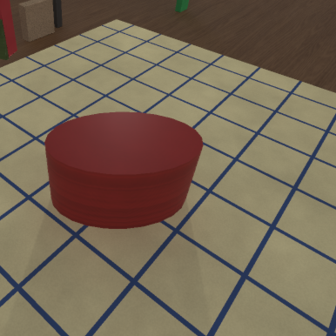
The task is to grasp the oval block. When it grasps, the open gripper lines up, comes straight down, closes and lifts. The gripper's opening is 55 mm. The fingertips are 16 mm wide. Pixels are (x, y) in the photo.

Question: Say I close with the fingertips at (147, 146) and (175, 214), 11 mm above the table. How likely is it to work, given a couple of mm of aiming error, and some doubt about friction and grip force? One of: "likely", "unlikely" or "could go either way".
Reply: likely
